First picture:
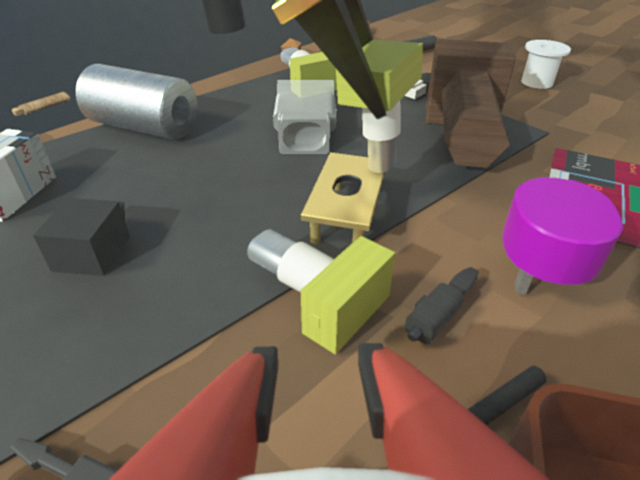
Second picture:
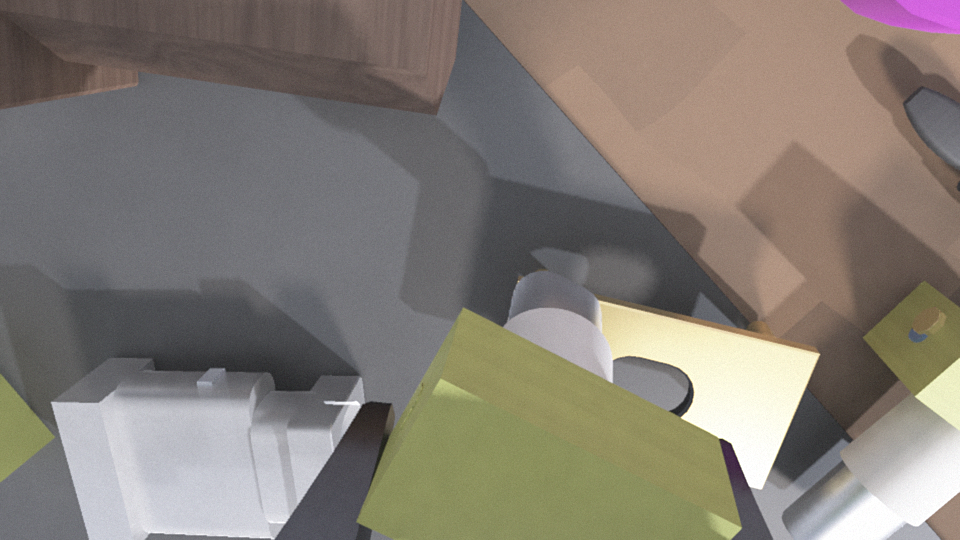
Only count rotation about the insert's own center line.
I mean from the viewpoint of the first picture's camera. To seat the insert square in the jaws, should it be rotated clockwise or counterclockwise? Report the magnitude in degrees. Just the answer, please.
25° counterclockwise

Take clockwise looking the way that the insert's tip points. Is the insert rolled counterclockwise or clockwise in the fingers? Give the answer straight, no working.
clockwise

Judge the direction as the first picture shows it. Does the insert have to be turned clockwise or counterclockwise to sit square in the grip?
counterclockwise

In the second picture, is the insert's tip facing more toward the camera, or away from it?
away
